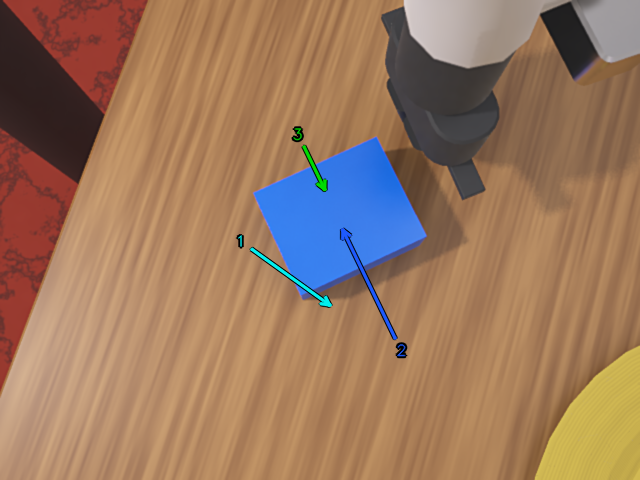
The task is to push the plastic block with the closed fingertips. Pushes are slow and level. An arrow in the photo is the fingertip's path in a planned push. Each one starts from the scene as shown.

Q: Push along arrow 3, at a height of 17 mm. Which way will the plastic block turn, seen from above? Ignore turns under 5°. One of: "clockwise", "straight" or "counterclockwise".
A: straight

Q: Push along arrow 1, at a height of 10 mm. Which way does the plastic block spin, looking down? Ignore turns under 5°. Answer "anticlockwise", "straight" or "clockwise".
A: anticlockwise
